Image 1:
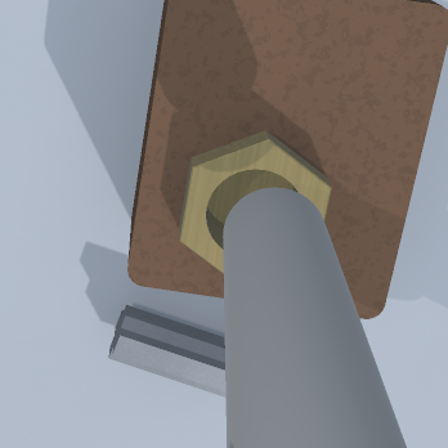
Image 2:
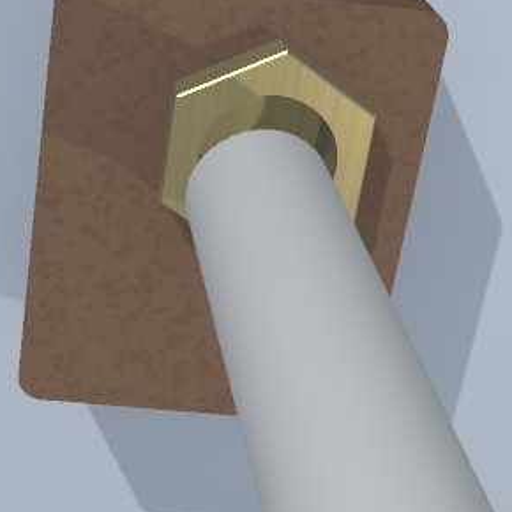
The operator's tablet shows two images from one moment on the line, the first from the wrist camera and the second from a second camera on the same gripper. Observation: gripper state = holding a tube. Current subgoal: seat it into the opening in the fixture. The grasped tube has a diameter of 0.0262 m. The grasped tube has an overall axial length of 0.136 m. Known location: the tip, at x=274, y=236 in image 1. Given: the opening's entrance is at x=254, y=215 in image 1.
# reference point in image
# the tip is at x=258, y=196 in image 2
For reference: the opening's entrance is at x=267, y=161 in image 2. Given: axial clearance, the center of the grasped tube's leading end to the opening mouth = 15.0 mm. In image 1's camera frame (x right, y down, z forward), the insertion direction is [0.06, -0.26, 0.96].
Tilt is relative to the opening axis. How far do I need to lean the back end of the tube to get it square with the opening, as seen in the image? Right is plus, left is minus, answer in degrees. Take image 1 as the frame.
2°

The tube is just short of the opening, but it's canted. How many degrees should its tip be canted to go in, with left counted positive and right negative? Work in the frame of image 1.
+2°

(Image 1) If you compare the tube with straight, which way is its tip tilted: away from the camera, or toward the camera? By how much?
Away from the camera, 5 degrees
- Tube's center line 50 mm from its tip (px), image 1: x=289, y=318
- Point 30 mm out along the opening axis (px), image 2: x=289, y=229
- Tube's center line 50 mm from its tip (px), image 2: x=319, y=363
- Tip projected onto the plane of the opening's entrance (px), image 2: x=249, y=163
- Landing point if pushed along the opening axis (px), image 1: x=267, y=214
